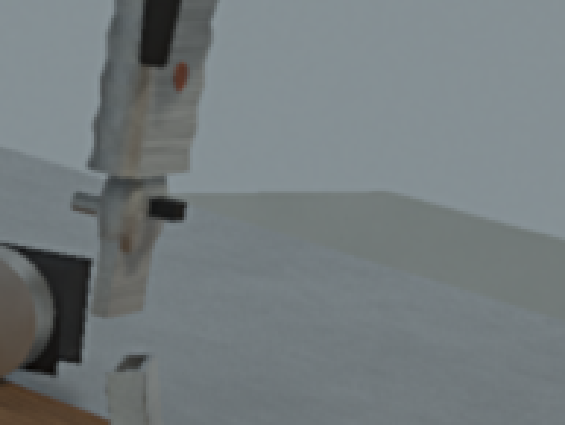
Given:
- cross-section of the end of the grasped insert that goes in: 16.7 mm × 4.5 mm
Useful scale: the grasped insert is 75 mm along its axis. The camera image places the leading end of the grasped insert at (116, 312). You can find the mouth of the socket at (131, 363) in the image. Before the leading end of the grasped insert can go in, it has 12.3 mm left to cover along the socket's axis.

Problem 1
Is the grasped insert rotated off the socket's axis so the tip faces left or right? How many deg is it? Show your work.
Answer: Tip at (116, 312)
50 mm back along its center line: (152, 87)
If it were straight, that would be at (99, 84)
The difference has a component of 52.6 px right
At about 4.65 px/mm, that's 52.6 / 4.65 = 11.3 mm
Its back end leans asin(11.3 / 50) = 13° that way, so its tip points left
So: left, 13°

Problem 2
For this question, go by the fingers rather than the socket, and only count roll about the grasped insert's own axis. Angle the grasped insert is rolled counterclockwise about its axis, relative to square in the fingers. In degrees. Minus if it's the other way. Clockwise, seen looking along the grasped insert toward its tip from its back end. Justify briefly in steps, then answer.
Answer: Across its tip, its midline runs from (108, 310) to (124, 314)
Square in the fingers, that would run from (106, 310) to (126, 313)
So it's rolled about 30° clockwise
So: -30

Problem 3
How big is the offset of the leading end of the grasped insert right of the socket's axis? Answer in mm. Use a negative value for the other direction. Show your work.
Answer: Tip at (116, 312), socket at (131, 363)
Gap along the axis ≈ 12.3 mm
Pushed straight in, it lands at (120, 367)
Its miss has a component of 11.5 px left
Scale that way ≈ 4.54 px/mm
Offset = 11.5 / 4.54 = 2.5 mm
So: -2.5

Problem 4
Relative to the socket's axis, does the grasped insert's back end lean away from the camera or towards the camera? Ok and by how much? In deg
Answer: towards, 2°

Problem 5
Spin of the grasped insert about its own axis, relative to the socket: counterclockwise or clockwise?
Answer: clockwise

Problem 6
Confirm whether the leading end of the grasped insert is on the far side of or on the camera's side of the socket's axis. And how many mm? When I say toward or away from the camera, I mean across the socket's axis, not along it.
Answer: Hard to tell from this view: probably between 14.0 mm to the camera's side and 0.0 mm. A closer look or another angle would help.

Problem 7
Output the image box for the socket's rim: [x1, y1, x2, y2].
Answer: [114, 354, 149, 372]

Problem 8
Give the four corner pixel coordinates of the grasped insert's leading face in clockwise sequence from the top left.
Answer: (90, 314), (125, 306), (141, 310), (107, 318)

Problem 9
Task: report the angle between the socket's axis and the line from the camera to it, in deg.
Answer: 78°

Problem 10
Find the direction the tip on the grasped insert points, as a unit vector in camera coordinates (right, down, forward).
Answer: [-0.16, 0.97, 0.19]

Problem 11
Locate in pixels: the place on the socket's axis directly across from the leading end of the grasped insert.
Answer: (127, 308)
